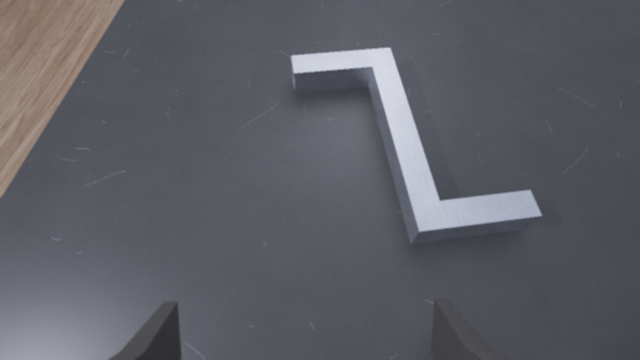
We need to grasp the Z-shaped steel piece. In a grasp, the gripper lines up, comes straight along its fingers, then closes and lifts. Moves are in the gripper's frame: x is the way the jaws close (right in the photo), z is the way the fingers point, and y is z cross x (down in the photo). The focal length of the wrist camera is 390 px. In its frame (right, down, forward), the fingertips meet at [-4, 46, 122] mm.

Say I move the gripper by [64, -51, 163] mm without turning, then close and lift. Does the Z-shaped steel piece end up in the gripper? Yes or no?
Yes

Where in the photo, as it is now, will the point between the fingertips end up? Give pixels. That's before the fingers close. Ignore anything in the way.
[398, 130]

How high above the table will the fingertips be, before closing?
11 mm
